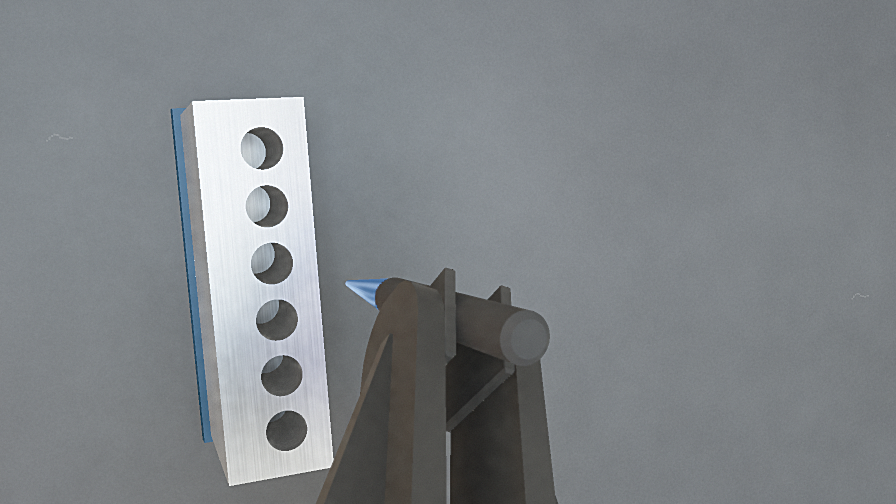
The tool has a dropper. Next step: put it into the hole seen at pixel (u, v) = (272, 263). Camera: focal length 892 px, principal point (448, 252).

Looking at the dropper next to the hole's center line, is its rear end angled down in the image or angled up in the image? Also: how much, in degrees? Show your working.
Tip at (348, 283)
50 mm back along its center line: (447, 313)
If it were straight, that would be at (429, 319)
The difference has a component of 4.6 px up in the image
At about 6.7 px/mm, that's 4.6 / 6.7 = 0.7 mm
Its rear end leans asin(0.7 / 50) = 1° that way, so its tip points down in the image
=> up, 1°
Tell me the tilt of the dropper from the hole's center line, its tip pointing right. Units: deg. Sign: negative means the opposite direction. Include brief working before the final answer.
Tip at (348, 283)
50 mm back along its center line: (447, 313)
If it were straight, that would be at (429, 319)
The difference has a component of 18.1 px right
At about 6.38 px/mm, that's 18.1 / 6.38 = 2.8 mm
Its rear end leans asin(2.8 / 50) = 3° that way, so its tip points left
=> -3
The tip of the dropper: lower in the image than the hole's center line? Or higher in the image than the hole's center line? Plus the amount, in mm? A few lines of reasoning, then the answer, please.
Tip at (348, 283), hole at (272, 263)
Gap along the axis ≈ 24.5 mm
Pushed straight in, it lands at (322, 271)
Its miss has a component of 10.0 px down in the image
Scale that way ≈ 4.46 px/mm
Offset = 10.0 / 4.46 = 2.2 mm
=> lower, 2.2 mm
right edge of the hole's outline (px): (293, 262)
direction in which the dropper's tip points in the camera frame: [-0.39, -0.06, 0.92]
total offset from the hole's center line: 11.6 mm
